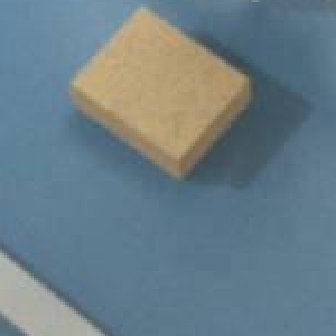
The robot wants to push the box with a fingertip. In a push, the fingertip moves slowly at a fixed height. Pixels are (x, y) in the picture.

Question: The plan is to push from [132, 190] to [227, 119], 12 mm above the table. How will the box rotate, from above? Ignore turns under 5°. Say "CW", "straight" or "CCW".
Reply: CCW
